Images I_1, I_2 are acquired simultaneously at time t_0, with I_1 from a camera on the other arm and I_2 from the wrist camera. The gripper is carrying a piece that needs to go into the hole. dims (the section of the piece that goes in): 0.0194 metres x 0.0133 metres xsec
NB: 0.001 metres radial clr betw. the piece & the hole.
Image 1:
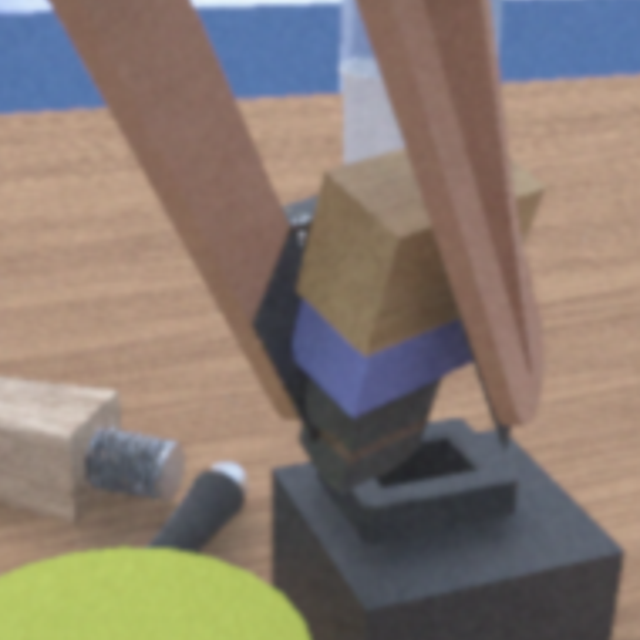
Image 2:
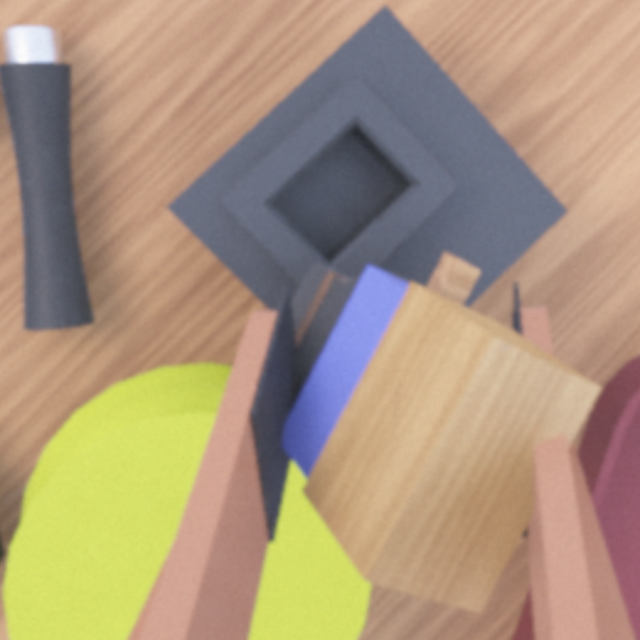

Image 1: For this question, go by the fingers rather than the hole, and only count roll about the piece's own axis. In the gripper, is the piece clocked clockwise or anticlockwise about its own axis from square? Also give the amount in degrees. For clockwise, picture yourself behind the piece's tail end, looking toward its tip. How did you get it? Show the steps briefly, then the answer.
Across its tip, its midline runs from [337, 452] to [366, 482]
Square in the fingers, that would run from [330, 458] to [373, 475]
So it's rolled about 32° clockwise
Final answer: 32° clockwise
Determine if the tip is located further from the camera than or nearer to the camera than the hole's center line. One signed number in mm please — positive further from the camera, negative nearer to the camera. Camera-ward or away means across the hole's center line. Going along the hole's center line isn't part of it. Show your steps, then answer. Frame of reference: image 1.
Tip at [351, 467], hole at [417, 458]
Gap along the axis ≈ 8.0 mm
Pushed straight in, it lands at [350, 502]
Its miss has a component of 47.1 px nearer to the camera
Scale that way ≈ 2.58 px/mm
Offset = 47.1 / 2.58 = 18.3 mm
Final answer: -18.3
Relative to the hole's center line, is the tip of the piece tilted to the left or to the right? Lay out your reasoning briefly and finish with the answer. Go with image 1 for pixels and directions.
Tip at [351, 467]
50 mm back along its center line: [412, 265]
If it were straight, that would be at [361, 220]
The difference has a component of 53.8 px to the right
At about 5.87 px/mm, that's 53.8 / 5.87 = 9.2 mm
Its tail end leans asin(9.2 / 50) = 11° that way, so its tip points to the left
Final answer: Left
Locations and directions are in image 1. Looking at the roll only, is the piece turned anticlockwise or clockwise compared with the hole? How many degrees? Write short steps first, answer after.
Across its tip, its midline runs from [337, 452] to [366, 482]
Matched to the hole, that would run from [344, 450] to [359, 484]
So it's rolled about 20° anticlockwise
Final answer: 20° anticlockwise
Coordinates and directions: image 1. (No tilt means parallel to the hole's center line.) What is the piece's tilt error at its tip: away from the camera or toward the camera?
The tip is off by 15° away from the camera.
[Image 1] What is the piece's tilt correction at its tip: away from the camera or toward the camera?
The tip needs 15° toward the camera.
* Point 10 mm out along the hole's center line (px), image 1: [420, 416]
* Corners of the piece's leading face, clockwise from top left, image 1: [311, 464], [362, 440], [391, 469], [340, 495]
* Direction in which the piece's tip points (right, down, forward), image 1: [-0.25, 0.70, 0.67]
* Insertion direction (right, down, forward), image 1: [-0.06, 0.88, 0.47]
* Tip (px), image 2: [311, 316]
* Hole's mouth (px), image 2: [343, 193]
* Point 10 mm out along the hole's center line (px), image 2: [348, 194]
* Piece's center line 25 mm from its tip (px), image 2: [361, 363]
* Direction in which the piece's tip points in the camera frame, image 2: [-0.46, -0.28, 0.84]
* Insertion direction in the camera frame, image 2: [-0.22, -0.10, 0.97]
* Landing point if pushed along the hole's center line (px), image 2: [308, 311]
